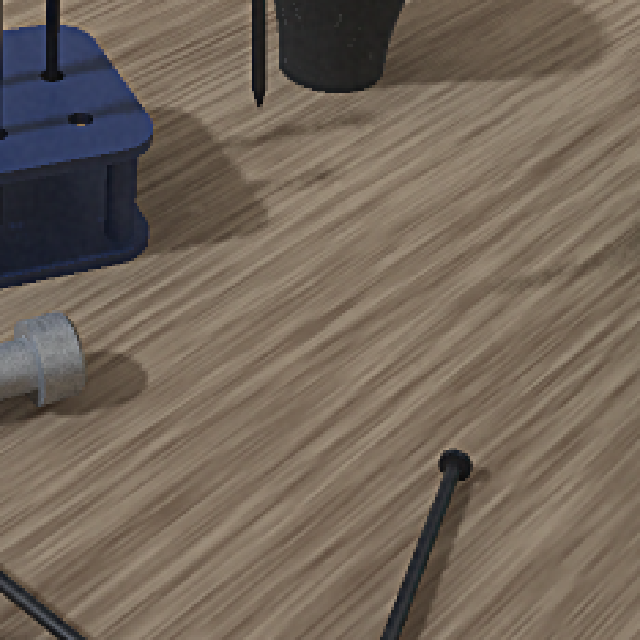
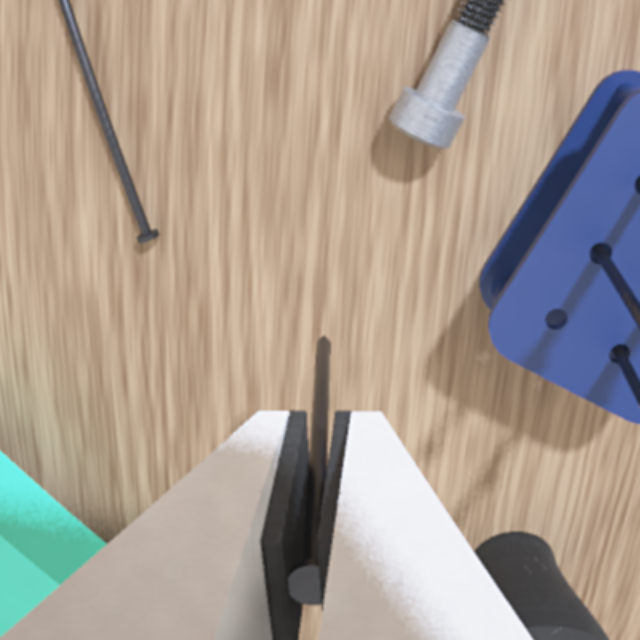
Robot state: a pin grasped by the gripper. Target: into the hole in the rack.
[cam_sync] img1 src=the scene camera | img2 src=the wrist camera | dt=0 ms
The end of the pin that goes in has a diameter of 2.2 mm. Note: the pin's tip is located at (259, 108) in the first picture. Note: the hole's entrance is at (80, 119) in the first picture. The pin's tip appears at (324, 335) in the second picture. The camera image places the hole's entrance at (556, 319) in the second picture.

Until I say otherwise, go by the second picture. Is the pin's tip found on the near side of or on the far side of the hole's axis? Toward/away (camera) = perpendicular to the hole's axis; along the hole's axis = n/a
near side

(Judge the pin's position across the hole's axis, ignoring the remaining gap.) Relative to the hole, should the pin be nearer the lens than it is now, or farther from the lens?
Farther

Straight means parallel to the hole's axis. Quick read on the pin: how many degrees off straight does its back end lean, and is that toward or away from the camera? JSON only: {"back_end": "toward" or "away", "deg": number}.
{"back_end": "toward", "deg": 1.6}

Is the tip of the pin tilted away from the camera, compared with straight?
Yes

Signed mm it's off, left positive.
37.5 mm

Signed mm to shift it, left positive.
-37.5 mm

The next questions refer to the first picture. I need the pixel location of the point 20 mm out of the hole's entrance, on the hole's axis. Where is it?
(83, 9)

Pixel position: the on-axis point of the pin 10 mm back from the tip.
(259, 45)

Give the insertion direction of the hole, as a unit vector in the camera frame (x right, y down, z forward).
[-0.06, 0.88, 0.47]

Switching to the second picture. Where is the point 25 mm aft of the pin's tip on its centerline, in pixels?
(320, 415)

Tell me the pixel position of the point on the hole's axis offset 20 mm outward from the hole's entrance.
(577, 371)

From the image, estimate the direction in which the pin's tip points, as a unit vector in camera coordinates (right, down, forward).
[-0.07, -0.31, 0.95]

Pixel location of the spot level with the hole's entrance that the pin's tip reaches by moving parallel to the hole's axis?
(334, 282)

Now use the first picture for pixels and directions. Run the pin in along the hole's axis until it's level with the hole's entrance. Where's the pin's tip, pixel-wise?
(249, 233)
